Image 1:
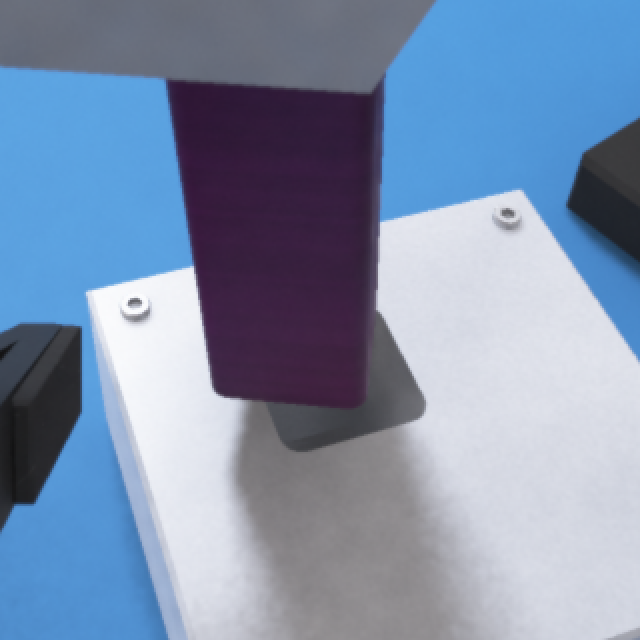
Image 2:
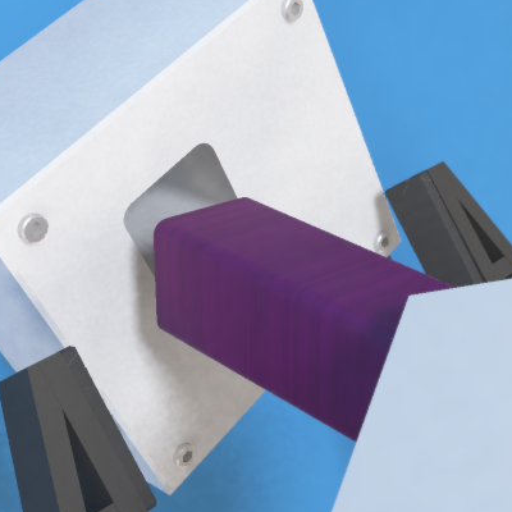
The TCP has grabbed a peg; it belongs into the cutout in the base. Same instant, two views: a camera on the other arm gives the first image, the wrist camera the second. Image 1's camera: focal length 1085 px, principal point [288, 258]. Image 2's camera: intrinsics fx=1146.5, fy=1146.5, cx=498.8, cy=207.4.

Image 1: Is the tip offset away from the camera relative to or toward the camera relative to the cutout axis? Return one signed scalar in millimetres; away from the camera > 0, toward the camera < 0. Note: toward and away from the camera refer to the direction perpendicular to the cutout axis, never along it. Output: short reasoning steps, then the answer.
Image 1: tip at [296, 340], cutout at [333, 374]
Image 2: tip at [206, 262], cutout at [187, 219]
Let g be the gap along the axis, d the offset away from image 1's camera, and s the offset to the right in image 1
s ≈ -4.9 mm
In image 1 it looks 3.4 mm out along the axis: 0.58 g + 0.81 d + 0.02 s = 3.4
In image 2 it looks 5.1 mm out along the axis: 0.69 g - 0.41 d + 0.59 s = 5.1
Solving: g = 9.9 mm, d = -2.8 mm
Final answer: -2.8
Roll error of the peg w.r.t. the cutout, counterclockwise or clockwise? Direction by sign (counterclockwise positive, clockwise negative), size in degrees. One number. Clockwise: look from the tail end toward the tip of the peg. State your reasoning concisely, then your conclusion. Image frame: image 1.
Across its tip, its midline runs from [222, 334] to [372, 347]
Matched to the cutout, that would run from [224, 362] to [367, 319]
So it's rolled about 27° clockwise
Final answer: -27
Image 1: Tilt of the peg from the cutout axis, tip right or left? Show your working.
Tip at [296, 340]
30 mm back along its center line: [287, 153]
If it were straight, that would be at [309, 156]
The difference has a component of 22.5 px left
At about 10.17 px/mm, that's 22.5 / 10.17 = 2.2 mm
Its tail end leans asin(2.2 / 30) = 4° that way, so its tip points right
Final answer: Right
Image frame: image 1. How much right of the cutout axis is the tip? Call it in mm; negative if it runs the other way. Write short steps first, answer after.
Tip at [296, 340], cutout at [333, 374]
Gap along the axis ≈ 9.9 mm
Pushed straight in, it lands at [293, 388]
Its miss has a component of 38.9 px left
Scale that way ≈ 7.91 px/mm
Offset = 38.9 / 7.91 = 4.9 mm
Final answer: -4.9
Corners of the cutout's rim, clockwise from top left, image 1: [238, 335], [374, 300], [433, 415], [287, 457]
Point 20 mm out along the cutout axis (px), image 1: [345, 271]
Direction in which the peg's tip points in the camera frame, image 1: [0.04, 0.67, 0.74]
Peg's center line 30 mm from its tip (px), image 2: [341, 330]
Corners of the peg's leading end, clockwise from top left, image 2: [152, 221], [253, 194], [254, 299], [157, 334]
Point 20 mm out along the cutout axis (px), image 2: [276, 255]
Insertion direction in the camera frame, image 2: [-0.81, -0.26, 0.53]
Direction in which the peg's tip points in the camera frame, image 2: [-0.76, -0.28, 0.59]
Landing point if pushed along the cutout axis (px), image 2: [163, 244]
